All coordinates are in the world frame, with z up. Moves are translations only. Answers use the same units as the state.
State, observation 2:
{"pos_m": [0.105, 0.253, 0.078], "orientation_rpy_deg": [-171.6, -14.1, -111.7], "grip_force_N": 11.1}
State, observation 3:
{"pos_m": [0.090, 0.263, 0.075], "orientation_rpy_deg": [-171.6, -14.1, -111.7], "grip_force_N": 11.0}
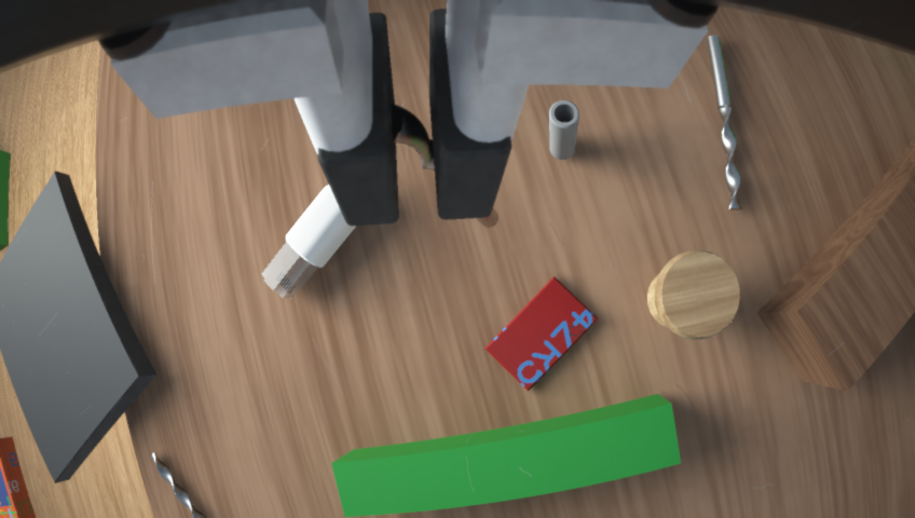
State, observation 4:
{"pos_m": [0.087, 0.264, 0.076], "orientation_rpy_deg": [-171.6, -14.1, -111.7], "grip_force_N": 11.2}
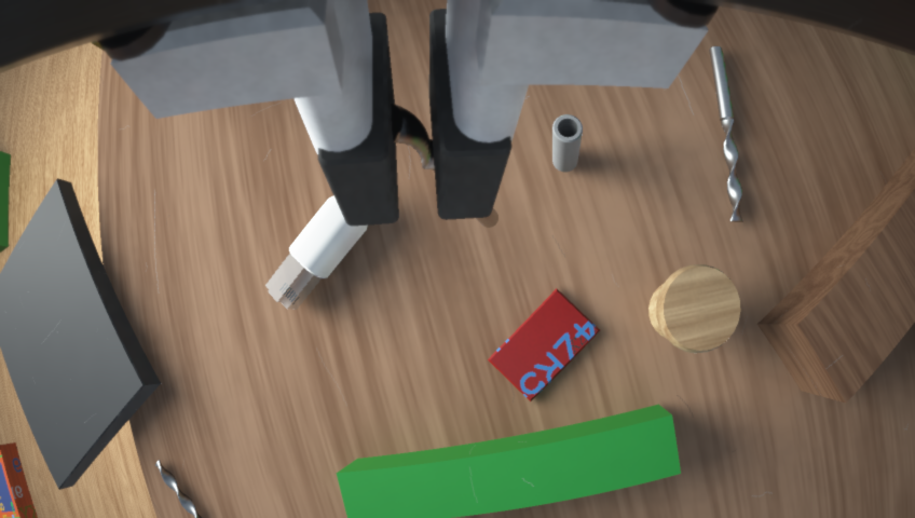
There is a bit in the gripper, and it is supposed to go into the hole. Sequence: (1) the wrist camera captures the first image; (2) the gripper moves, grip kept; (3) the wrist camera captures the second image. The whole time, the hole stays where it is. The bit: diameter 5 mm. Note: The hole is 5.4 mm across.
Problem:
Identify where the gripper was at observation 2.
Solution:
[0.105, 0.253, 0.078]
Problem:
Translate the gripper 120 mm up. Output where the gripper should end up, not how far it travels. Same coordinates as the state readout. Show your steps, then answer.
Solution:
Now at [0.087, 0.264, 0.076]
Move by [0.000, 0.000, 0.120]
x: 0.087 + 0.000 = 0.087
y: 0.264 + 0.000 = 0.264
z: 0.076 + 0.120 = 0.196
Answer: [0.087, 0.264, 0.196]
